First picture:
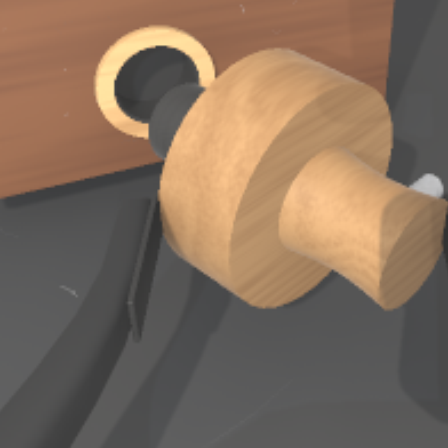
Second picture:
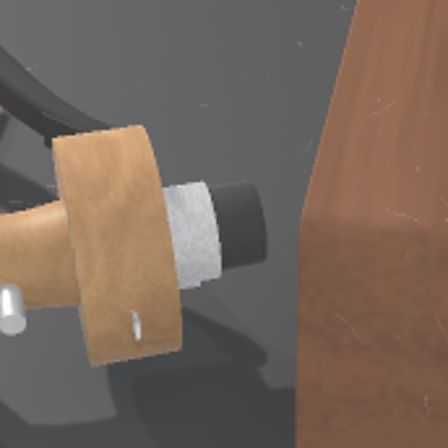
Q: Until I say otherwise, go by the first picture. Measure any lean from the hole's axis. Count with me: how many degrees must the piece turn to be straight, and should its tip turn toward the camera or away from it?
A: 10 degrees, away from the camera.

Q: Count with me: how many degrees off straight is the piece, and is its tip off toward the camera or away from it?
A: 10 degrees, toward the camera.

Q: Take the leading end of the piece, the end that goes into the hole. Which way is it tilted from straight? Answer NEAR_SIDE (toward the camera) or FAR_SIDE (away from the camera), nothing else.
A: NEAR_SIDE

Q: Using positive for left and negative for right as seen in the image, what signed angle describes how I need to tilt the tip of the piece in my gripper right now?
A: -22°
